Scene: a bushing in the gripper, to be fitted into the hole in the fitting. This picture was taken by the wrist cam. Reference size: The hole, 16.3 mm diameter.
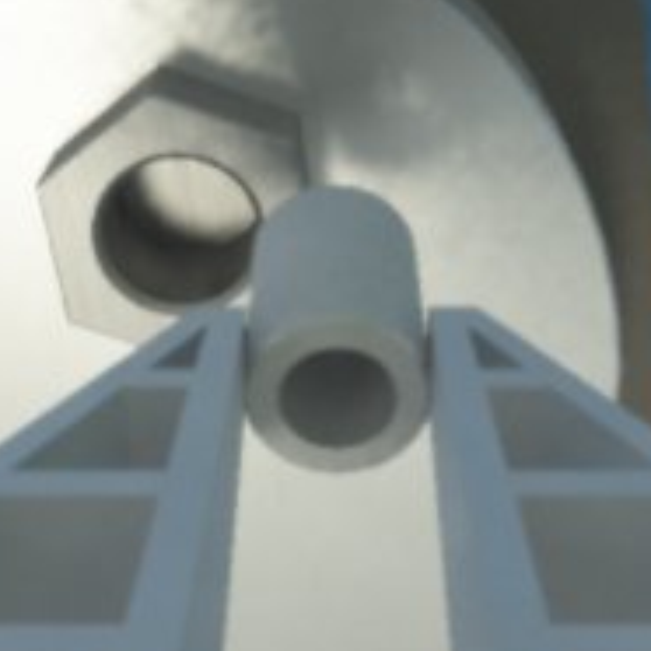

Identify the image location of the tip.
(334, 257)

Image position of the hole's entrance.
(179, 236)

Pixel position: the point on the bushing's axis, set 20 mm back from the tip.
(337, 377)

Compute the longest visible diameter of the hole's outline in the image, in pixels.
158 px

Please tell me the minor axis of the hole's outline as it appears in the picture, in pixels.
145 px

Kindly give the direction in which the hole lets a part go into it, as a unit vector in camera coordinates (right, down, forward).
[0.00, -0.33, 0.95]

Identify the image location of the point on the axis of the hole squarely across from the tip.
(160, 304)

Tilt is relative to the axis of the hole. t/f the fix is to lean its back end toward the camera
true

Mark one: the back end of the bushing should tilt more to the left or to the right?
left

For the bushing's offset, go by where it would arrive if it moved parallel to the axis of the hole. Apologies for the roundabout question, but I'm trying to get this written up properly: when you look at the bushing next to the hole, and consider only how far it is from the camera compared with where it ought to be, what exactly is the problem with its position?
It's too close to the camera

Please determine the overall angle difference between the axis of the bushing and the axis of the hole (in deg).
7°
